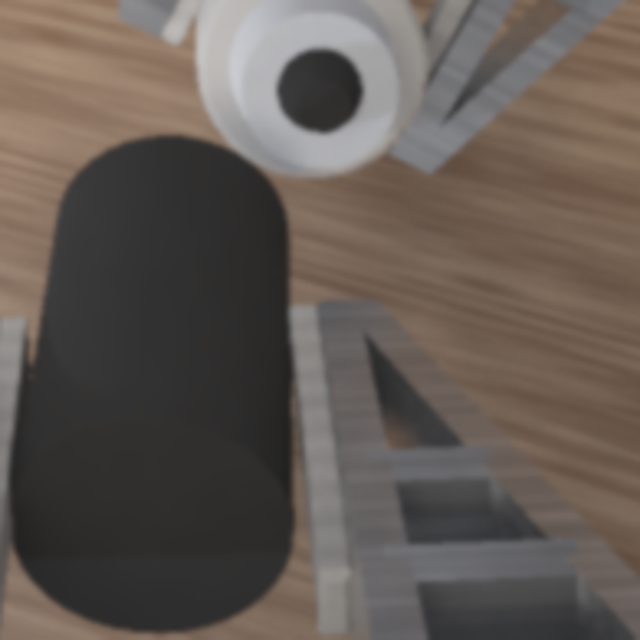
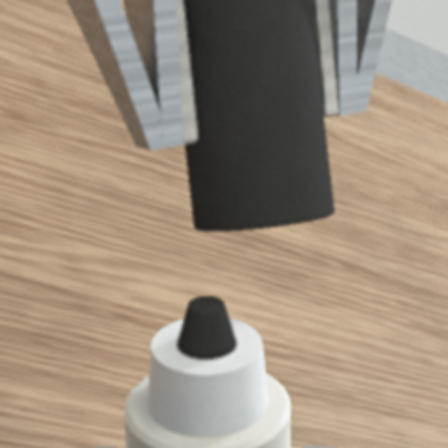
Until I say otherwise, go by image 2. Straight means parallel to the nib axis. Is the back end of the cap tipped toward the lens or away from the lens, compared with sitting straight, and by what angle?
Away from the lens, 18.1°
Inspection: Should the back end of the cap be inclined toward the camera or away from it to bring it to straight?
The back end should be inclined 18.1° toward the camera.
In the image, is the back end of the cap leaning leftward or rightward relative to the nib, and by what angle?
Leftward, 6.4°
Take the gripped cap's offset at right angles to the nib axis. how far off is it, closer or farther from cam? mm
farther, 13.1 mm
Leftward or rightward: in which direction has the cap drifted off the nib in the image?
Rightward
